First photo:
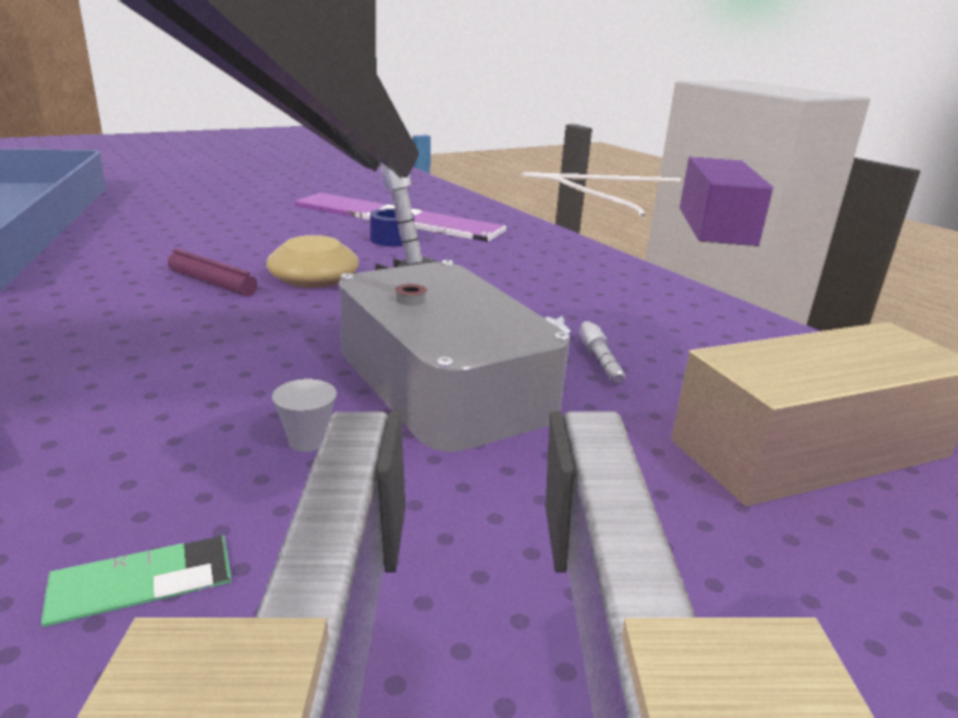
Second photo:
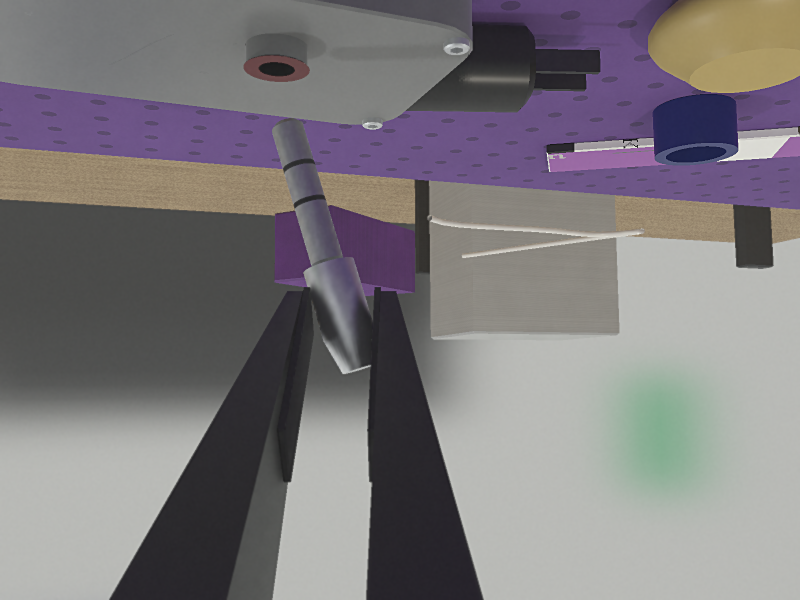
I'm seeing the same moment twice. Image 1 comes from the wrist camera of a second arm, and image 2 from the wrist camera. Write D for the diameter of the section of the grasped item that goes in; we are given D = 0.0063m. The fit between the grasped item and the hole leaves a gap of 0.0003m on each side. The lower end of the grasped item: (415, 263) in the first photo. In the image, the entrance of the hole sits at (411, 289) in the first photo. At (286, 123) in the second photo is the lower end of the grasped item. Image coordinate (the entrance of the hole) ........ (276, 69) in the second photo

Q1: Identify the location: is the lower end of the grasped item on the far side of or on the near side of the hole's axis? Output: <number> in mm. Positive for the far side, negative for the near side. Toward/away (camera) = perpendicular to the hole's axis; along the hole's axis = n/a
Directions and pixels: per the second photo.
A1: 3
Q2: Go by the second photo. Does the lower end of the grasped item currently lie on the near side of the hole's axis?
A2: no
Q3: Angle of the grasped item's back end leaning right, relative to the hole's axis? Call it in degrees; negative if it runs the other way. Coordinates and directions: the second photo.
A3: 16
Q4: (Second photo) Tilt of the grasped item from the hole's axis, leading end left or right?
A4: left
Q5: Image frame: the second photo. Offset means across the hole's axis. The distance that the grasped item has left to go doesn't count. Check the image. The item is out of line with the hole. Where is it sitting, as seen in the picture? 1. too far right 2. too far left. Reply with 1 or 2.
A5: 1
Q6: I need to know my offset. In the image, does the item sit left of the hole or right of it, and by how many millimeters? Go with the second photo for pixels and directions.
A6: Right of it, 2 mm
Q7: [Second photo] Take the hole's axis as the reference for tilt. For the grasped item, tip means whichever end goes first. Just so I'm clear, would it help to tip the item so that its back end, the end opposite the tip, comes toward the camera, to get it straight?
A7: No
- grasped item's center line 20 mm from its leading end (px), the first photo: (403, 213)
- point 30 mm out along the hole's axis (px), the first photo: (411, 215)
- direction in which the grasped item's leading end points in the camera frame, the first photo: [0.19, 0.94, 0.30]
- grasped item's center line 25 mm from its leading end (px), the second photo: (321, 241)
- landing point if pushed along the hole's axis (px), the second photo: (286, 76)
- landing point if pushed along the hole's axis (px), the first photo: (414, 286)
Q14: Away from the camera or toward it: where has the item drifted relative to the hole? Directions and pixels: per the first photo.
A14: Away from it
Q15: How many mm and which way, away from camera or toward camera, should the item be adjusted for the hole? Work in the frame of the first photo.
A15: 4 mm toward the camera.
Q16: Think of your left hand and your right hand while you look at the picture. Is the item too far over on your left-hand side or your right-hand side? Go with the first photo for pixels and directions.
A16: It's too far over on the right-hand side.
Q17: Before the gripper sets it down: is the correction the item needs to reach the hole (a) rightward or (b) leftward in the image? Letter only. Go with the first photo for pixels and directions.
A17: b
